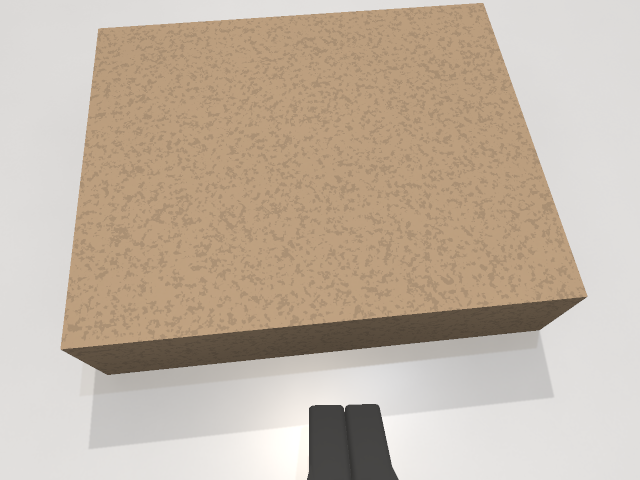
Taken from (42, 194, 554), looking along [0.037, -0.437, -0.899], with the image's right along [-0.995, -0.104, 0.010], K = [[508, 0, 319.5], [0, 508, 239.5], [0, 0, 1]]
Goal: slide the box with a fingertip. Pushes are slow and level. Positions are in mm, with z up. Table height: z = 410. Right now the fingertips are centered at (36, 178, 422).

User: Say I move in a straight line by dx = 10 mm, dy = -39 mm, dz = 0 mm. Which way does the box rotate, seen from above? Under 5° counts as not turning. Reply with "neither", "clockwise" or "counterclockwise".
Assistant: neither
